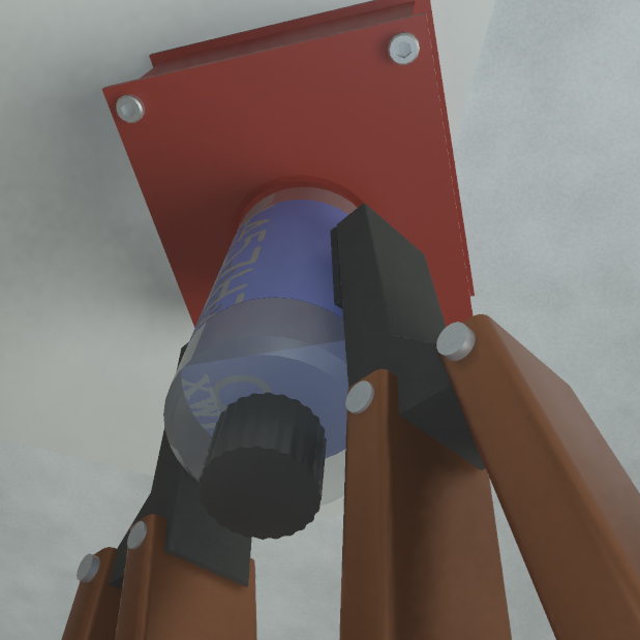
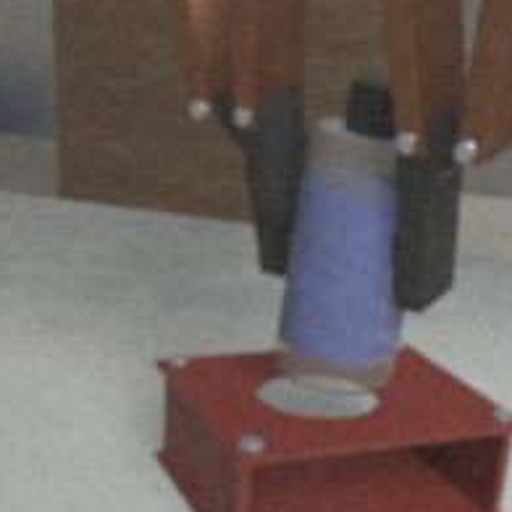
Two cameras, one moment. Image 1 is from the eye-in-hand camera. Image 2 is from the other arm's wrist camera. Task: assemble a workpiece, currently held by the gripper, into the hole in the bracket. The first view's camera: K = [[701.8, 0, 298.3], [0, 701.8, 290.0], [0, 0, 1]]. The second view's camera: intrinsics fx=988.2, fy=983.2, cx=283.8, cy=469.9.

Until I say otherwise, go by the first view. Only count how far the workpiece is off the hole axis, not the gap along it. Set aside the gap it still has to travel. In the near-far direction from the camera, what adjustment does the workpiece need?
Move it farther from the camera.

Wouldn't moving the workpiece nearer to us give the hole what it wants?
No

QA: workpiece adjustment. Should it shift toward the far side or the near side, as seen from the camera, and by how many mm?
Far side, 3.3 mm

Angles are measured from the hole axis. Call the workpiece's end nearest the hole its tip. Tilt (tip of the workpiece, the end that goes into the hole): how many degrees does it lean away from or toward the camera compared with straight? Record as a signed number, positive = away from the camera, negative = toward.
5°

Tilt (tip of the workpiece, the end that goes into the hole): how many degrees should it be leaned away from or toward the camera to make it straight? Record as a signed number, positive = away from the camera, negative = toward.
-5°

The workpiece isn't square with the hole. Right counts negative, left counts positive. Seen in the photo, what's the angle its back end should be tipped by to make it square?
3°

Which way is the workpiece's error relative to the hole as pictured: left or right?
Right

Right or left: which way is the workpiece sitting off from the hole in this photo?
right
